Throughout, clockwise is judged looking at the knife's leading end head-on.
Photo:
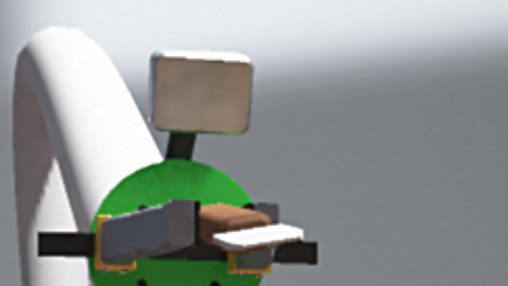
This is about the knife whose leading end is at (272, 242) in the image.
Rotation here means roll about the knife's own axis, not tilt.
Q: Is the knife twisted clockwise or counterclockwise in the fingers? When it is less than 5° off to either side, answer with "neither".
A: Counterclockwise
